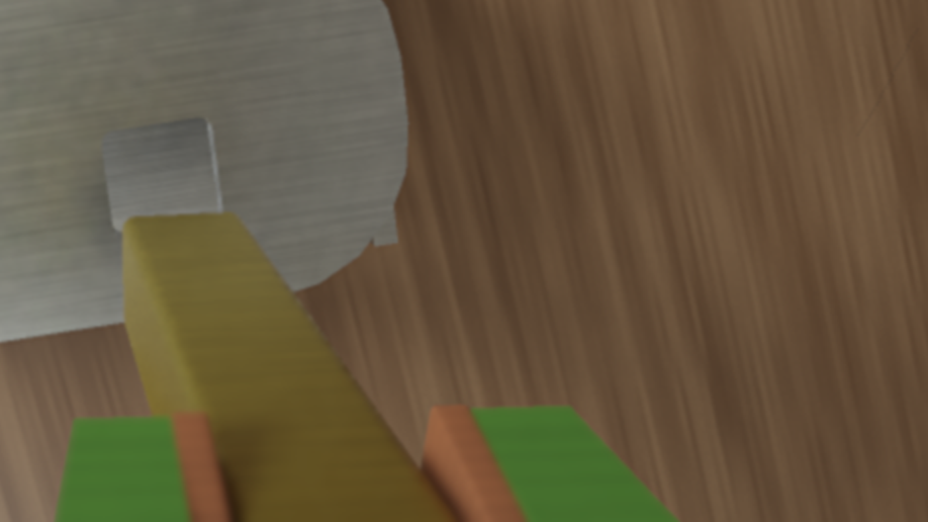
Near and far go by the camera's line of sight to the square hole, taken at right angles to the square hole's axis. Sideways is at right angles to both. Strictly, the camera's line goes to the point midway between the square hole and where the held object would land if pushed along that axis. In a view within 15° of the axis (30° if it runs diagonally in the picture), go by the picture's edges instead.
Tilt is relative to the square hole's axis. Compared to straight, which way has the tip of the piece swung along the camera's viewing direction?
Toward the camera
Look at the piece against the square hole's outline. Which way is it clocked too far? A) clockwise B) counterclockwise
A
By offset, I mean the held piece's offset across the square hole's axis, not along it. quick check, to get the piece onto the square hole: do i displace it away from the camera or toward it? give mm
toward the camera, 6 mm
